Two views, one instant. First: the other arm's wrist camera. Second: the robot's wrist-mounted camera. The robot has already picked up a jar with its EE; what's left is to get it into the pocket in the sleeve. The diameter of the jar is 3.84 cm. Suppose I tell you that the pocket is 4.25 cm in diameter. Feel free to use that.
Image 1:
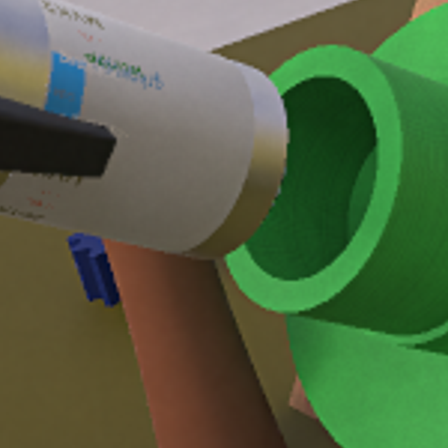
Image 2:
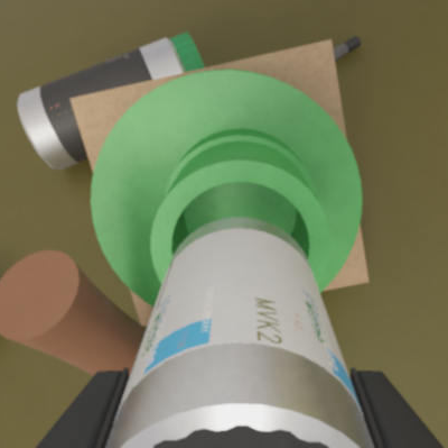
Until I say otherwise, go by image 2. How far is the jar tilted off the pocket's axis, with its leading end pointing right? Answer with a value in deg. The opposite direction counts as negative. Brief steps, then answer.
Leading end at (239,282)
30 mm back along its center line: (239,355)
If it were straight, that would be at (239,356)
The difference has a component of 0.2 px right
At about 5.0 px/mm, that's 0.2 / 5.0 = 0.0 mm
Its rear end leans asin(0.0 / 30) = 0° that way
=> 0

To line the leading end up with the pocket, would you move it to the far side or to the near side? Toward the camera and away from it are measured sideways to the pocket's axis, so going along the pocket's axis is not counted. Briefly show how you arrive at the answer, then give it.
Image 2: leading end at (239,282), pocket at (240,248)
Image 1: leading end at (229,164), pocket at (304,177)
Let g be the gap along the axis, d the offset away from image 2's camera, and s the offset to the right in image 2
s ≈ -0.3 mm
In image 2 it looks 9.0 mm out along the axis: 0.41 g + 0.91 d = 9.0
In image 1 it looks 14.5 mm out along the axis: 0.78 g + 0.16 d - 0.61 s = 14.5
Solving: g = 18.0 mm, d = 1.8 mm
=> near side

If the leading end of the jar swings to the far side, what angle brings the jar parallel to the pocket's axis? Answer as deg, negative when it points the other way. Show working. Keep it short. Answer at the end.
Leading end at (239,282)
30 mm back along its center line: (239,355)
If it were straight, that would be at (239,356)
The difference has a component of 0.2 px to the near side
At about 4.31 px/mm, that's 0.2 / 4.31 = 0.0 mm
Its rear end leans asin(0.0 / 30) = 0° that way
=> 0
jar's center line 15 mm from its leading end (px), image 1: (166,146)
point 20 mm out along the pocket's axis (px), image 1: (226,154)
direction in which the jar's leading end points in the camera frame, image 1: [0.66, 0.19, 0.73]
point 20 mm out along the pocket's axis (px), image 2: (240,279)
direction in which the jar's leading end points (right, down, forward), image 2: [0.00, -0.26, 0.97]
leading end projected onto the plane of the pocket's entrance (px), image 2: (239,253)
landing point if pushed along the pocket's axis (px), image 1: (300,184)

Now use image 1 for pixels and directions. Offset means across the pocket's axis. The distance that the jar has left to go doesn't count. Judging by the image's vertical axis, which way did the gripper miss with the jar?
Down

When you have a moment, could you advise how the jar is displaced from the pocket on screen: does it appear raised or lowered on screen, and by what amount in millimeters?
Lowered, 1.6 mm
